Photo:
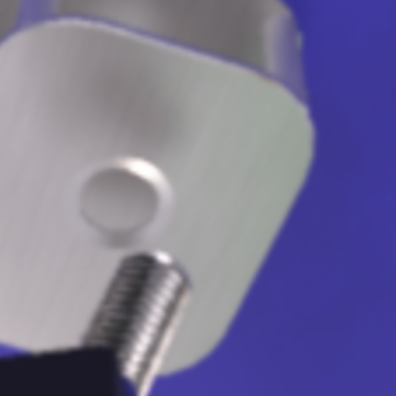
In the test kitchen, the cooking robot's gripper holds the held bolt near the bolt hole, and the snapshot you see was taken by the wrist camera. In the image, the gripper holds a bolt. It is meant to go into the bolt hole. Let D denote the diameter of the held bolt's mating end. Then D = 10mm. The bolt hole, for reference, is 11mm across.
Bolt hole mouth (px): [118, 204]
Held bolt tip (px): [154, 278]
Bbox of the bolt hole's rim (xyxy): [77, 171, 159, 237]
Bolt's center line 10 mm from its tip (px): [129, 331]
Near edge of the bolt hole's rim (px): [118, 171]
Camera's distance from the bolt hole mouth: 20.2 cm
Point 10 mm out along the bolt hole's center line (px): [116, 250]
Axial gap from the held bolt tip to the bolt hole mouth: 17.0 mm

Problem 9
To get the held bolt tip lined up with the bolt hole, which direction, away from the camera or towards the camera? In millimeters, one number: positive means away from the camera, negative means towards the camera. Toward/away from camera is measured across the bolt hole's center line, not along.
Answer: +1.1

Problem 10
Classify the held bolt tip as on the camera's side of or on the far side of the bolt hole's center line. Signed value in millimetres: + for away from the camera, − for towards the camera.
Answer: -1.1

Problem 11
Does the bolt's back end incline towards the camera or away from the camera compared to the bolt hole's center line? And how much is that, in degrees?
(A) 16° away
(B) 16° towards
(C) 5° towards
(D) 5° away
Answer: D

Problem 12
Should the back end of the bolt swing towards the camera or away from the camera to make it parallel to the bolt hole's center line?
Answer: Towards

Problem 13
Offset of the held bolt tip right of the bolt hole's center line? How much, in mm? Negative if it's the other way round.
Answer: +4.9

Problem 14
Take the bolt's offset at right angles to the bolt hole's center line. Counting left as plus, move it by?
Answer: 4.9 mm

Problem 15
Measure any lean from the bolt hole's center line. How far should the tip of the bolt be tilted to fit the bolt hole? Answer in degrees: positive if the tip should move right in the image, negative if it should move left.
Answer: -18°

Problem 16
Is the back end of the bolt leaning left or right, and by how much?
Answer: Left, 18°
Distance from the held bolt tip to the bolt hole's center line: 5.1 mm
